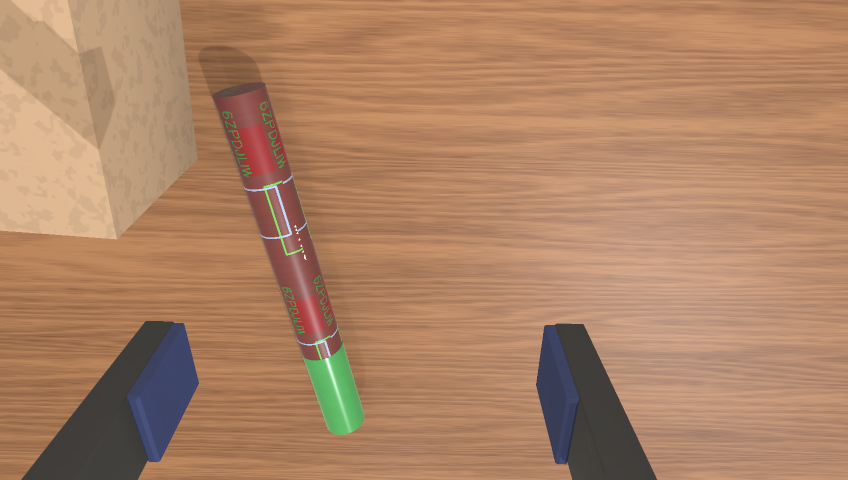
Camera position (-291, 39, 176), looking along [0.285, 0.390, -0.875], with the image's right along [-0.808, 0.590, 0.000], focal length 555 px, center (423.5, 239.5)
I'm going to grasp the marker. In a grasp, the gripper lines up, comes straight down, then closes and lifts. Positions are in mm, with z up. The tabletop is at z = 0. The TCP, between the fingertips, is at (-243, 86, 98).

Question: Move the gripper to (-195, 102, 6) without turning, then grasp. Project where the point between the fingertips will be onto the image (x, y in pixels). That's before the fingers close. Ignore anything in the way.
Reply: (313, 272)

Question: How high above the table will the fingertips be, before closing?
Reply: 6 mm

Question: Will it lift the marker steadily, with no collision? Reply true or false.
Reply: true

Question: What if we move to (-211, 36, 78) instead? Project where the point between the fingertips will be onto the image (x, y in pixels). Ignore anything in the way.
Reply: (82, 196)

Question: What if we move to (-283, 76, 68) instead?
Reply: (501, 131)

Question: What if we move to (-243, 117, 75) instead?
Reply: (454, 368)
